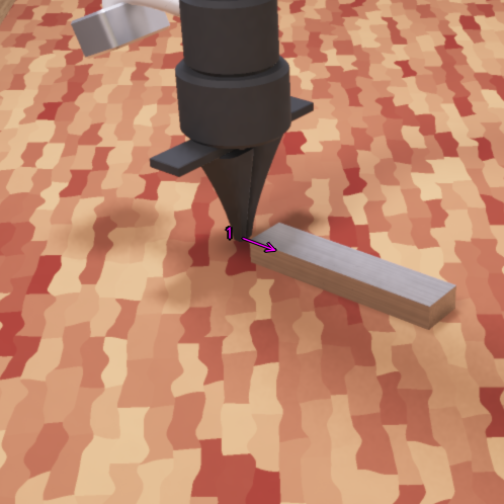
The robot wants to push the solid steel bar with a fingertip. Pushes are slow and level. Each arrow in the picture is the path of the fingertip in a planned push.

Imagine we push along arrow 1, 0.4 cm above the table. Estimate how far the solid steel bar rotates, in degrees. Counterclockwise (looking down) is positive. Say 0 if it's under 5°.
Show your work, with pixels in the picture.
The push goes from (242, 238) to (274, 250).
In the picture, it goes mostly right.
The center of mass is at (349, 273). Projected to the push's height, it's at (349, 278).
The push's line passes through the center of mass.
Pushing right, through the center of mass, slides it with almost no turn.
Answer: 0
